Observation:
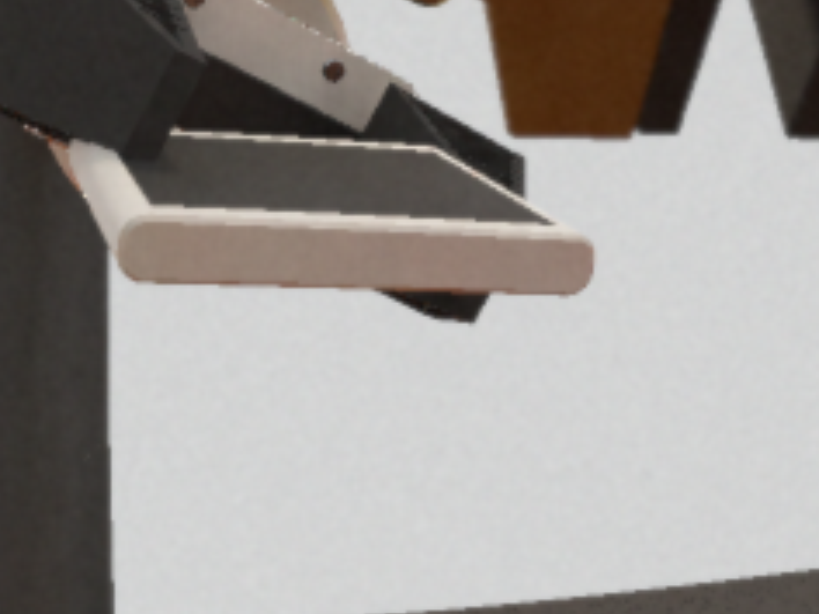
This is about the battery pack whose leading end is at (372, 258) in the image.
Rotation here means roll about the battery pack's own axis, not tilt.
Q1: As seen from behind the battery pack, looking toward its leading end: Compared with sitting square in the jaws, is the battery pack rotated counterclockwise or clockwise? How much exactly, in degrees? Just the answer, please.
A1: clockwise, 23°
